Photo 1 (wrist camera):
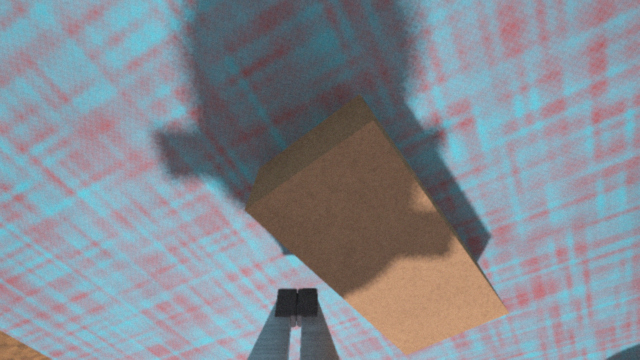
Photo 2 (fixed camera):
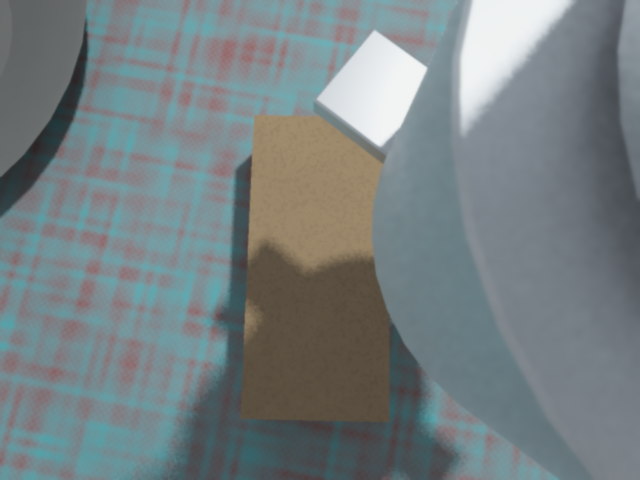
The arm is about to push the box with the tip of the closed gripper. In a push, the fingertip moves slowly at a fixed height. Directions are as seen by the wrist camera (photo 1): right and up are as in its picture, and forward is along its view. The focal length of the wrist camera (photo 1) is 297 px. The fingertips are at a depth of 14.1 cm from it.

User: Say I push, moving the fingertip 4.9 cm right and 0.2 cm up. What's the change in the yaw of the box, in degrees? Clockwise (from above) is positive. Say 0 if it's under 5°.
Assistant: -25

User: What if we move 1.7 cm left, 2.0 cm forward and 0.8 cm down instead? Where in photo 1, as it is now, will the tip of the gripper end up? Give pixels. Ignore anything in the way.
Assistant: [270, 294]

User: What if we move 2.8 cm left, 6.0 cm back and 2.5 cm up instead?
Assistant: [177, 287]

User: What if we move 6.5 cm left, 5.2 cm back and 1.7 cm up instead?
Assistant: [68, 304]

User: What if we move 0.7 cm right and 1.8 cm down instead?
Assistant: [313, 332]
